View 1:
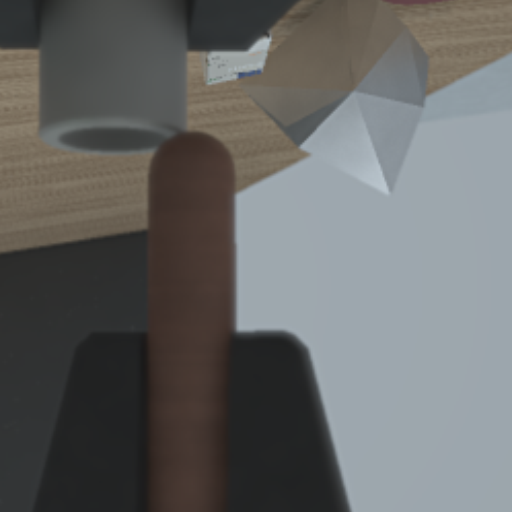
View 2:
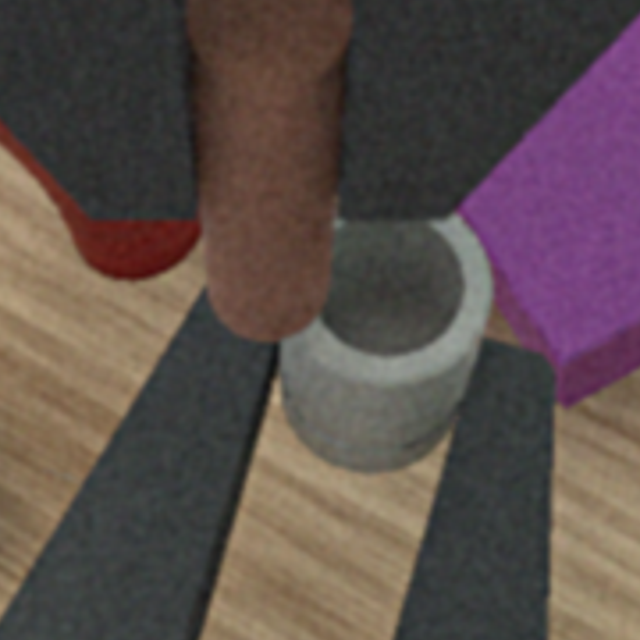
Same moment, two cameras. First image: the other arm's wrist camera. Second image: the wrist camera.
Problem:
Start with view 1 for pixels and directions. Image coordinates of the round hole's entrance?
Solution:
(112, 139)

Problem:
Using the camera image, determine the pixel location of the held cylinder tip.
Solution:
(191, 132)

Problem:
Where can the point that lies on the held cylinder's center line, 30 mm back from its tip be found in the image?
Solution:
(192, 422)

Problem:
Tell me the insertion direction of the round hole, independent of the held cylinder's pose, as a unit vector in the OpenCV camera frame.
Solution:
[0.00, -1.00, 0.09]

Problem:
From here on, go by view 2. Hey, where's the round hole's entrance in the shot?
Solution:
(387, 283)

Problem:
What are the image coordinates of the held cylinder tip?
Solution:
(267, 303)

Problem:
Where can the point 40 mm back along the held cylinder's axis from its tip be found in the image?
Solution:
(269, 15)

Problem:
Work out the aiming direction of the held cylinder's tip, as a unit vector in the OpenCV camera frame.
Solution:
[-0.01, 0.22, 0.98]

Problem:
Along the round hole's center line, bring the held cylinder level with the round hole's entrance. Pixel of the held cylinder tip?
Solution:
(267, 304)

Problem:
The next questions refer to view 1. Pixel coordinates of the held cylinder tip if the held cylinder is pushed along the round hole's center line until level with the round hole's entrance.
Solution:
(191, 131)

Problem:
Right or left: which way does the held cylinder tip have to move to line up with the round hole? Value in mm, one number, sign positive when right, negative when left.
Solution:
-8

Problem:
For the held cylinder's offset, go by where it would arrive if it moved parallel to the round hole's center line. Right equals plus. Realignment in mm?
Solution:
-8 mm

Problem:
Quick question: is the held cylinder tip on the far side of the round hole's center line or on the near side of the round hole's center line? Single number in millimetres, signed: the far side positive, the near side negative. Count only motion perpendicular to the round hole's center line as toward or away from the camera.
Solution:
-4

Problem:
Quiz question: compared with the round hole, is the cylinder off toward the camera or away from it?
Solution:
Toward it

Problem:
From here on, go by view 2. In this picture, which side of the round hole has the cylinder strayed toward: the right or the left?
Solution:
It has strayed toward the left.

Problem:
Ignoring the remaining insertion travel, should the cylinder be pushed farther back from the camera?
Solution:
Yes.

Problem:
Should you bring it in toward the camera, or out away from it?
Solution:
Out away from it
